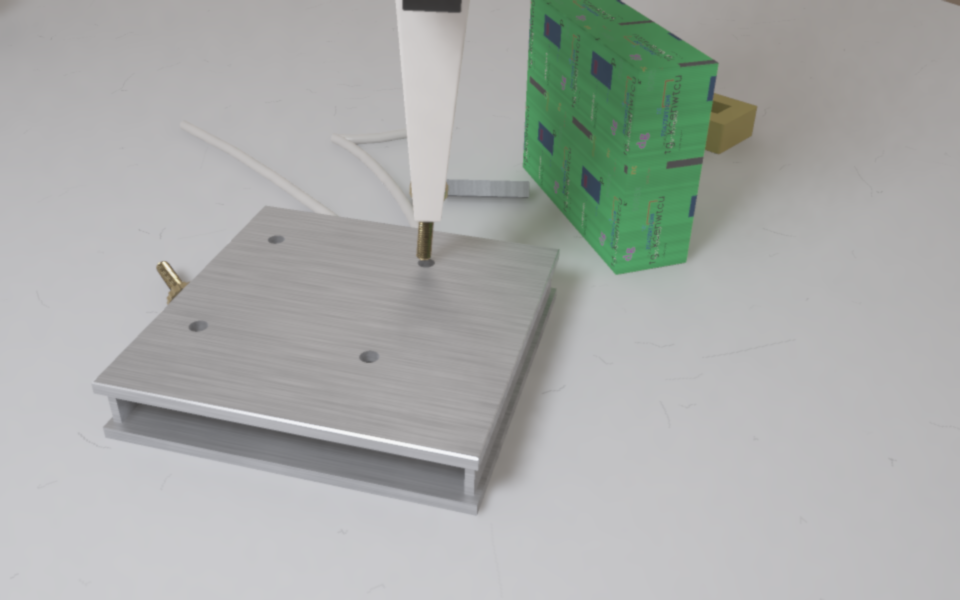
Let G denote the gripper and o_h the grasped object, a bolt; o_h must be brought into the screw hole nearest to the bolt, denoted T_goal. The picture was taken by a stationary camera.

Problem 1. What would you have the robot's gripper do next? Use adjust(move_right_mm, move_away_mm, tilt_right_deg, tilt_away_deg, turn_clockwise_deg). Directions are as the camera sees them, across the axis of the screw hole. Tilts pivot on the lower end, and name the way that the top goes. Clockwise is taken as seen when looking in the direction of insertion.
adjust(1.0, 1.7, -5, 1, 0)
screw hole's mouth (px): (426, 262)
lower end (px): (423, 256)
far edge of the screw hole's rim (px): (426, 258)
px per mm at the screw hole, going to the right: 2.6
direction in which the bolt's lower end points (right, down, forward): [-0.10, 0.82, 0.56]
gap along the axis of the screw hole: 3.9 mm
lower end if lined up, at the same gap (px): (426, 254)
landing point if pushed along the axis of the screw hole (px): (423, 265)
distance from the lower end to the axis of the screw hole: 1.9 mm
